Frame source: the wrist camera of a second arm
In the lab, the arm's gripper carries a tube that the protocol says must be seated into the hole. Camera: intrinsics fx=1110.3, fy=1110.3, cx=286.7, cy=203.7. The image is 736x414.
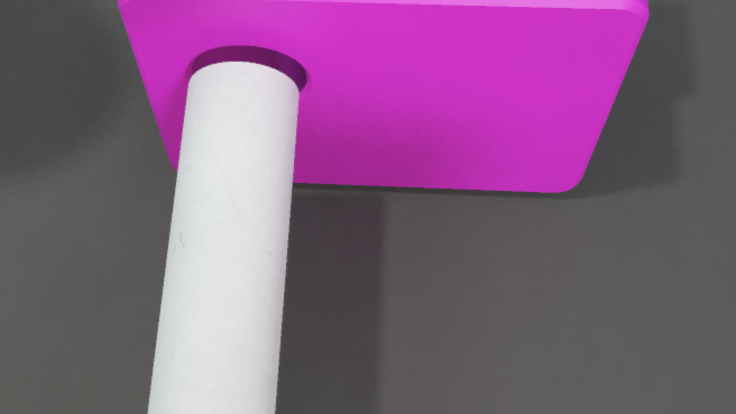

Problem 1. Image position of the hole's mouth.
(248, 80)
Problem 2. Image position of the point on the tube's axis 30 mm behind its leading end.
(219, 333)
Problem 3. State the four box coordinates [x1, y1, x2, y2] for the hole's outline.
[191, 48, 306, 109]
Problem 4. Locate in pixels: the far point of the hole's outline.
(245, 108)
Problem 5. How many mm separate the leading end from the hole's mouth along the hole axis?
3.3 mm
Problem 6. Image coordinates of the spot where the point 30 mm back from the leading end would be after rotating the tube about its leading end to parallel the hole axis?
(219, 333)
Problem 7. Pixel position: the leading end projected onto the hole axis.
(246, 103)
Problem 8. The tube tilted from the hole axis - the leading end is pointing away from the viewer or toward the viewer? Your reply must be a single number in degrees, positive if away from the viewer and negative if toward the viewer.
0
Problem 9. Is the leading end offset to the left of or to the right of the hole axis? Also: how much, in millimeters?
left, 0.5 mm
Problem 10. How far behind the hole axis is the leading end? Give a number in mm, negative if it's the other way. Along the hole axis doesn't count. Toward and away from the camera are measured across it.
-2.7
